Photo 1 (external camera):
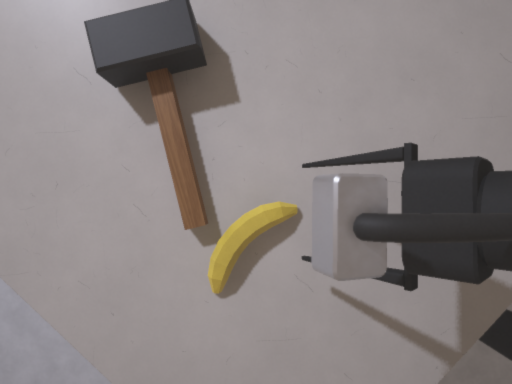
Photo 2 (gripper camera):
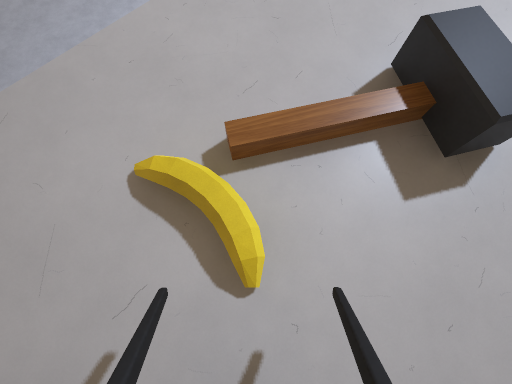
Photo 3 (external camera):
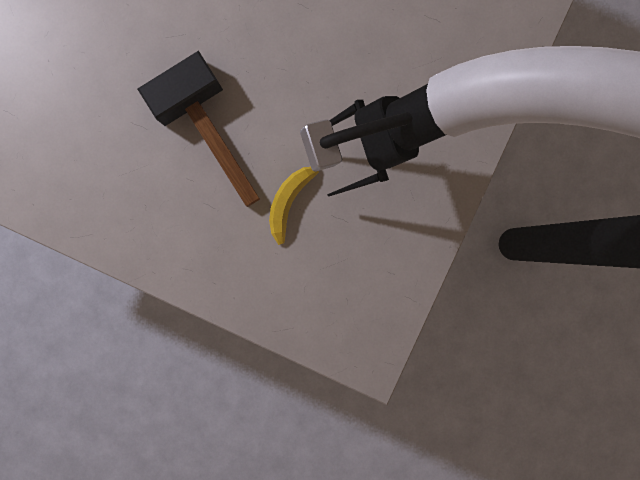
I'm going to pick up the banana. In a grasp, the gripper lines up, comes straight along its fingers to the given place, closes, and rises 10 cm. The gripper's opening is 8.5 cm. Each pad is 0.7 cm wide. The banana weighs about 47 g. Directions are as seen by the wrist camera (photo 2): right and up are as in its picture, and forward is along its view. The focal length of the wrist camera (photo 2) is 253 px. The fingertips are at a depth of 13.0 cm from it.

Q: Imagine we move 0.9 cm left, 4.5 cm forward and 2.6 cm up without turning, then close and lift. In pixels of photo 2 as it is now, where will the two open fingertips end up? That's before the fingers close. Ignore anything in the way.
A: (177, 228) and (299, 228)

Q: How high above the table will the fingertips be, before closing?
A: 1.0 cm

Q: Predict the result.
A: It's held firmly, and lifts cleanly.

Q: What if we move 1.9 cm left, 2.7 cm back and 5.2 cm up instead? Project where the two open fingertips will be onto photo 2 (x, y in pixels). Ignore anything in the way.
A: (96, 189) and (305, 190)

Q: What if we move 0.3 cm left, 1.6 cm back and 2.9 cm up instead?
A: (149, 239) and (337, 240)

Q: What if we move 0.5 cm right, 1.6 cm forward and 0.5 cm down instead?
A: (185, 289) and (332, 288)

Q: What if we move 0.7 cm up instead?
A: (167, 278) and (332, 277)

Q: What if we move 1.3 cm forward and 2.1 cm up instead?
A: (175, 245) and (325, 245)

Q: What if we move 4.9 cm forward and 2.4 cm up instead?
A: (192, 229) and (311, 229)

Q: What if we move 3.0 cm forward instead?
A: (184, 272) and (318, 272)
